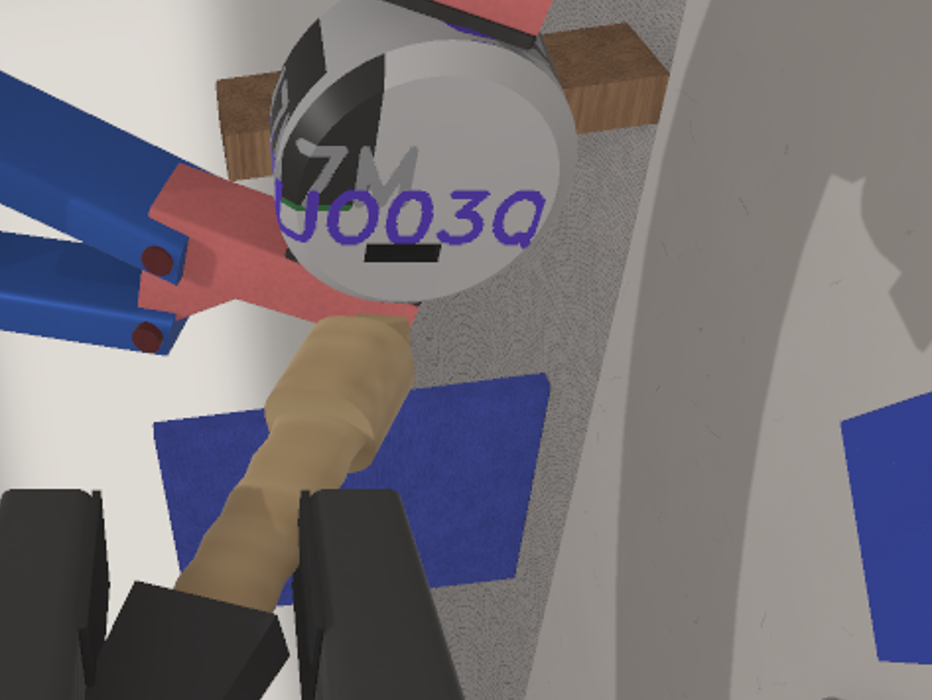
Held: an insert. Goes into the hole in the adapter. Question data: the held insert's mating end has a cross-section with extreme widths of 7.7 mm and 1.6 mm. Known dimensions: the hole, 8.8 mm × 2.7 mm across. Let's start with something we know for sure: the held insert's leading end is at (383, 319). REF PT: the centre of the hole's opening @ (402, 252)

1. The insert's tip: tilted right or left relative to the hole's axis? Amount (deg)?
right, 26 deg
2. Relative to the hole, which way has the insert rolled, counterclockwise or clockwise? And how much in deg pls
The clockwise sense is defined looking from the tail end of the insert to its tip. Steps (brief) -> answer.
Across its tip, its midline runs from (360, 317) to (408, 321)
Matched to the hole, that would run from (360, 311) to (408, 327)
So it's rolled about 16° counterclockwise
So: counterclockwise, 16 deg
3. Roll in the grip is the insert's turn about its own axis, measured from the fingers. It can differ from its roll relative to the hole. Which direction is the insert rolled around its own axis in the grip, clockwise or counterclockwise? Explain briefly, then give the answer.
Across its tip, its midline runs from (360, 317) to (408, 321)
Square in the fingers, that would run from (360, 311) to (408, 327)
So it's rolled about 16° counterclockwise
So: counterclockwise
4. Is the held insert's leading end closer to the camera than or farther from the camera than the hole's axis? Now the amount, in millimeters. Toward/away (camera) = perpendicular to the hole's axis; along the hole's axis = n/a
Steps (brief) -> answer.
Tip at (383, 319), hole at (402, 252)
Gap along the axis ≈ 12.2 mm
Pushed straight in, it lands at (373, 248)
Its miss has a component of 11.0 px closer to the camera
Scale that way ≈ 6.85 px/mm
Offset = 11.0 / 6.85 = 1.6 mm
So: closer, 1.6 mm
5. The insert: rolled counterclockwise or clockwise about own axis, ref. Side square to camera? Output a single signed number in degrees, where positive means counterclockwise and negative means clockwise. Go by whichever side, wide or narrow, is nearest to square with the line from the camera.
31
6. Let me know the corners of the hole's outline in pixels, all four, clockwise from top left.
(366, 243), (442, 243), (437, 262), (363, 262)
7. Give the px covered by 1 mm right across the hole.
8.8
